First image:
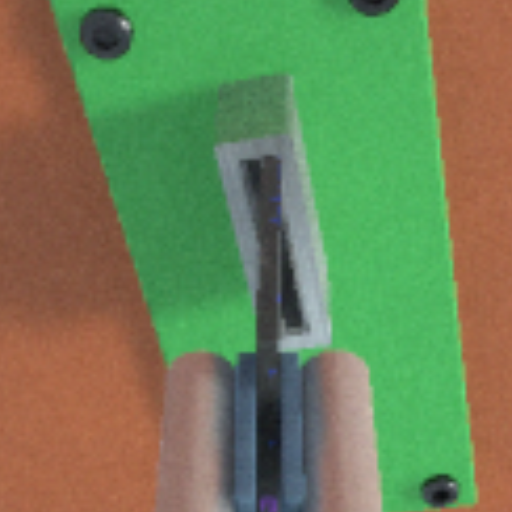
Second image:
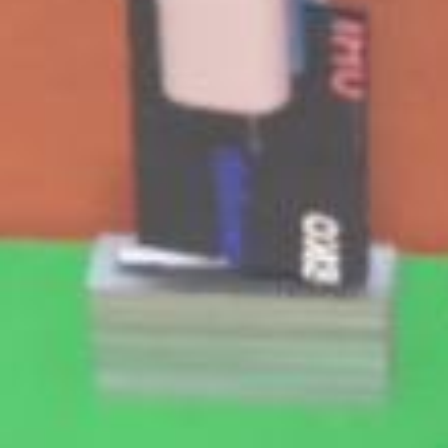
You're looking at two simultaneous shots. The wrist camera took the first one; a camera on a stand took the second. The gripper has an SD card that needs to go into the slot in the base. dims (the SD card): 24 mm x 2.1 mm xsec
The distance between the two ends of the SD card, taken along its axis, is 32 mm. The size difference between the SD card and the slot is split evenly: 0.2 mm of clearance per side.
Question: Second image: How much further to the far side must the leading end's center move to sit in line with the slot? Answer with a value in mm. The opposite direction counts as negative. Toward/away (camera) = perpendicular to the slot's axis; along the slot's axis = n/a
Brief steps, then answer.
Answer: The second image: leading end at x=252, y=262, slot at x=241, y=267
The first image: leading end at x=271, y=246, slot at x=277, y=251
Let g be the gap along the axis, d the offset away from the second image's camera, and s the offset to the right in the second image
s ≈ 1.2 mm
In the second image it looks 0.4 mm out along the axis: 0.78 g + 0.62 d = 0.4
In the first image it looks -0.6 mm across the axis (right is positive): -0.95 d - 0.32 s = -0.6
Solving: g = 0.3 mm, d = 0.2 mm
Final answer: -0.2
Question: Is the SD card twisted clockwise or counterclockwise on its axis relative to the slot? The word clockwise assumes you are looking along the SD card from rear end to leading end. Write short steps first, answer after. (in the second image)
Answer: Across its leading end, its midline runs from x=139, y=243 to x=367, y=281
Matched to the slot, that would run from x=134, y=256 to x=371, y=268
So it's rolled about 10° clockwise
Final answer: Clockwise
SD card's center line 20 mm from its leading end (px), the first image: x=269, y=359
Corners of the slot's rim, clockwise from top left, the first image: x=245, y=164, x=268, y=161, x=304, y=329, x=284, y=332
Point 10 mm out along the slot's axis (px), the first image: x=277, y=305
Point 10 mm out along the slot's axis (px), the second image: x=237, y=187
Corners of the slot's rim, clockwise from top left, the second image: x=123, y=254, x=363, y=263, x=360, y=280, x=119, y=270
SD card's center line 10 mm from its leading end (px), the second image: x=250, y=181
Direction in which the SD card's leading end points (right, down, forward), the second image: [0.00, 0.89, 0.45]
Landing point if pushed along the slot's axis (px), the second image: x=252, y=264
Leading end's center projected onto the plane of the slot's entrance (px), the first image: x=271, y=244
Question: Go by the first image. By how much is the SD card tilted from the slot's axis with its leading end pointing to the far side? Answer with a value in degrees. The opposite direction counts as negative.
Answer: +1
